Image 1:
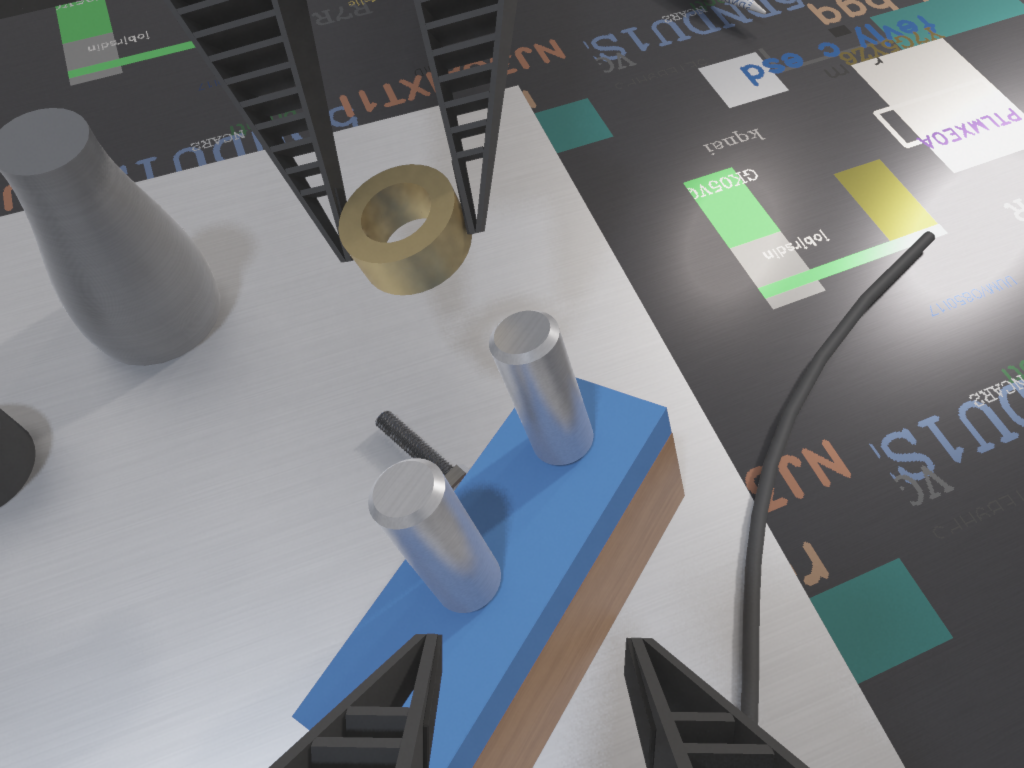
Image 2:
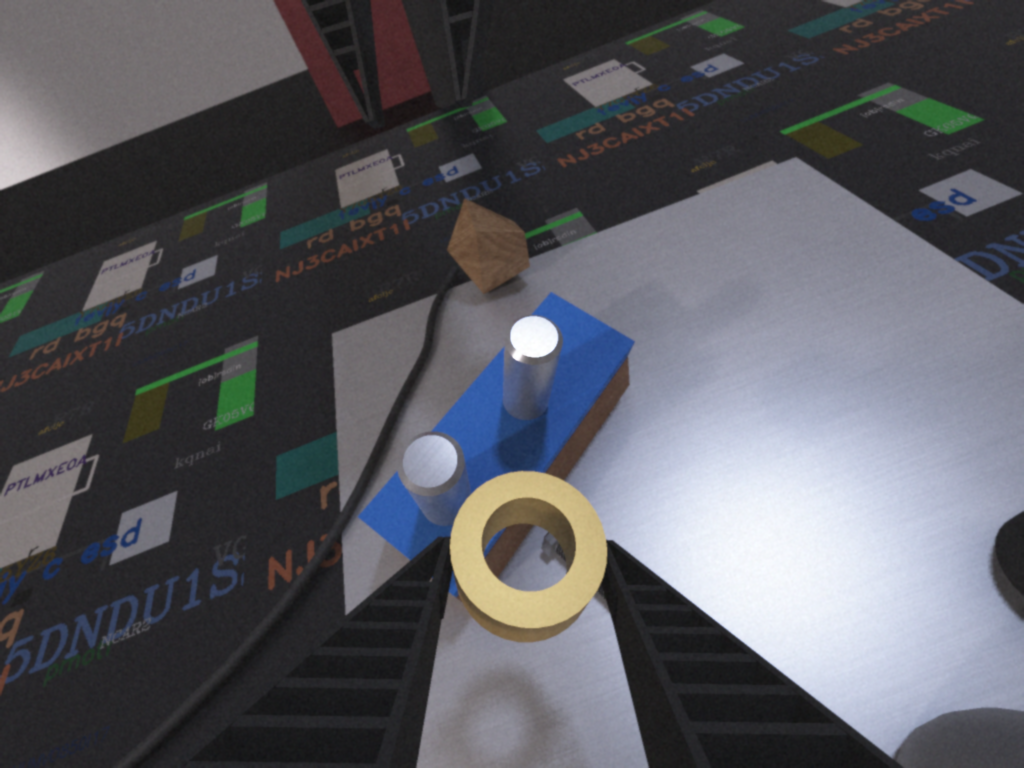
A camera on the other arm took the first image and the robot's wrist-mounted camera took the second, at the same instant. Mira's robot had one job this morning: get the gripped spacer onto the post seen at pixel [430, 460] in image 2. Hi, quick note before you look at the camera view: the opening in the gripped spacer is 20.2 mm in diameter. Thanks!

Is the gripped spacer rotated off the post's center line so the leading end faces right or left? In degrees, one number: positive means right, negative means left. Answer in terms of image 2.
-1
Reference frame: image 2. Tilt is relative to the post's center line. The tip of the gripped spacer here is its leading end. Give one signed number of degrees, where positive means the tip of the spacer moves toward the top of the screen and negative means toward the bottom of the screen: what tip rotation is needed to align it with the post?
12
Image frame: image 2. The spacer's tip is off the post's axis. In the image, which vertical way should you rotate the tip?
Up
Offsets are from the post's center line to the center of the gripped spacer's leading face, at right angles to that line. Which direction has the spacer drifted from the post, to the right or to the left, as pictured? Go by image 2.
It has drifted to the right.
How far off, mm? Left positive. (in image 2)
-26.3 mm
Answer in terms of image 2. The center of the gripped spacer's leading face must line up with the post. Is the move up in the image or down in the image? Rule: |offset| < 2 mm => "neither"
up
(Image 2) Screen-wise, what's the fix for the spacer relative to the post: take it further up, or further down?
Take it further up on the screen.
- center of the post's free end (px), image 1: (521, 331)
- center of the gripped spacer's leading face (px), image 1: (416, 246)
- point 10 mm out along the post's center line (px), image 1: (511, 305)
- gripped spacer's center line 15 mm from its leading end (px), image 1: (396, 213)
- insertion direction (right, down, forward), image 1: [0.27, 0.62, 0.74]
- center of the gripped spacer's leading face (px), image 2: (524, 564)
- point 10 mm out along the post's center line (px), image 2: (425, 449)
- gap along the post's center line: 1.31 cm
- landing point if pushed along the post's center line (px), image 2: (521, 569)
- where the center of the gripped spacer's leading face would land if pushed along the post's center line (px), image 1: (432, 279)
